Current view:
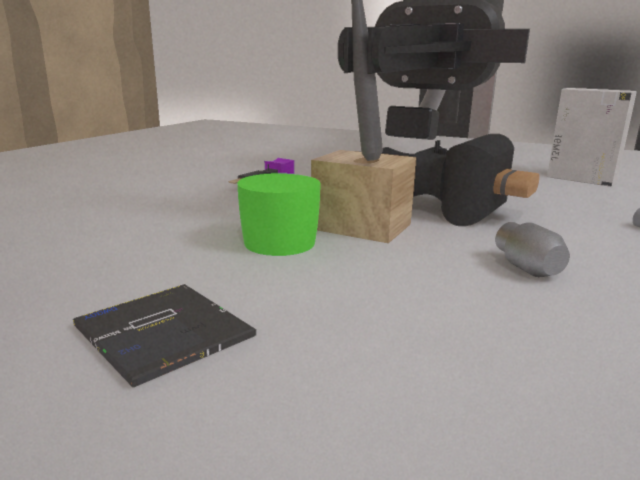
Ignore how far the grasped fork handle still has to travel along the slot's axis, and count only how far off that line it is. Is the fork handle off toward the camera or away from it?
toward

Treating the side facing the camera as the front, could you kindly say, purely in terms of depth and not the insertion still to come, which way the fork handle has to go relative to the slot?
Toward the back

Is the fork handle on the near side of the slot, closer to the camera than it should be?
Yes

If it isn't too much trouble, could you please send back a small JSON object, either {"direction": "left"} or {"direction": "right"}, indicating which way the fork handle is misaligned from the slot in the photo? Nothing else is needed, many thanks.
{"direction": "right"}

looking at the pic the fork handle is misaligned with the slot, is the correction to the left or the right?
to the left

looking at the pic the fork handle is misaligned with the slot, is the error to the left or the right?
to the right

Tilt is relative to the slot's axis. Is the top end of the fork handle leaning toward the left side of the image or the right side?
Left side

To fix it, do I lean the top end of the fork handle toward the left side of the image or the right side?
Right side

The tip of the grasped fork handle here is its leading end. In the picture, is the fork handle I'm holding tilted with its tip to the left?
No

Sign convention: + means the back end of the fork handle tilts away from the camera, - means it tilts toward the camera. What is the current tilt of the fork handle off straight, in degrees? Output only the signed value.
+5

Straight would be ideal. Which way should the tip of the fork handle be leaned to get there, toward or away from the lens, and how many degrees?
Away from the lens, 5°

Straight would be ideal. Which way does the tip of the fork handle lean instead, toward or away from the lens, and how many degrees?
Toward the lens, 5°
